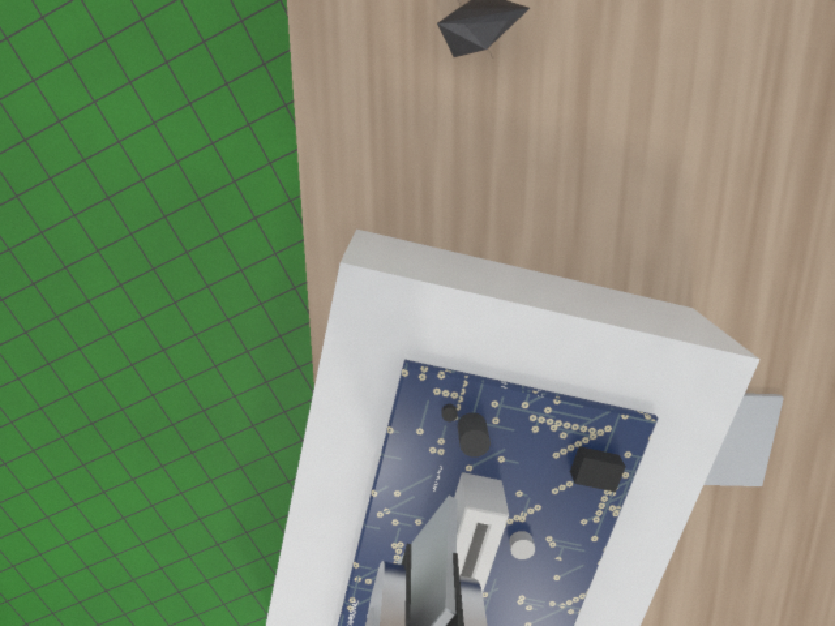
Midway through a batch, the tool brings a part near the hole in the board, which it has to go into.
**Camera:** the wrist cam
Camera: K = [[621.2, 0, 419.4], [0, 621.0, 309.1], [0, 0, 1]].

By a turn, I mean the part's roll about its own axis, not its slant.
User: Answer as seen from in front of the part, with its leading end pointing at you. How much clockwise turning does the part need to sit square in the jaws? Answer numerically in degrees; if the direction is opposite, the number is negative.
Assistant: 19
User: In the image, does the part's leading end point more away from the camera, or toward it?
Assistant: away
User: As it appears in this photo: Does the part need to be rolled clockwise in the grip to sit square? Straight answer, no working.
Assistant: no
